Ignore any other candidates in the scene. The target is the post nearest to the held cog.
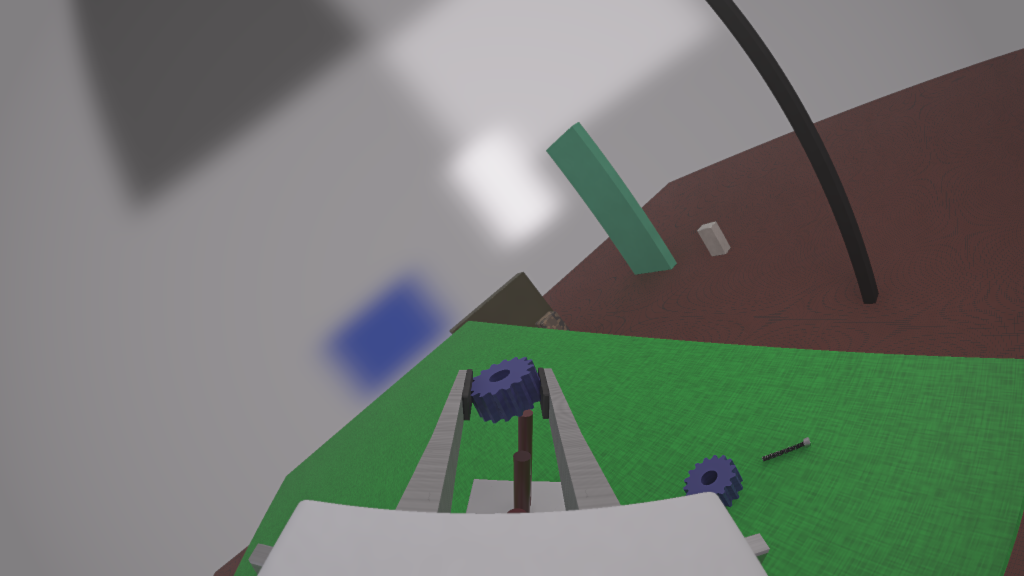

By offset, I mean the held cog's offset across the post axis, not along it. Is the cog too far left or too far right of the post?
left

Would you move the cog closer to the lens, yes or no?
Yes

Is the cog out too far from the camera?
Yes

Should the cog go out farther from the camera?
No

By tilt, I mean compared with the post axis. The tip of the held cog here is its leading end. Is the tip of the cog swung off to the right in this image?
Yes.
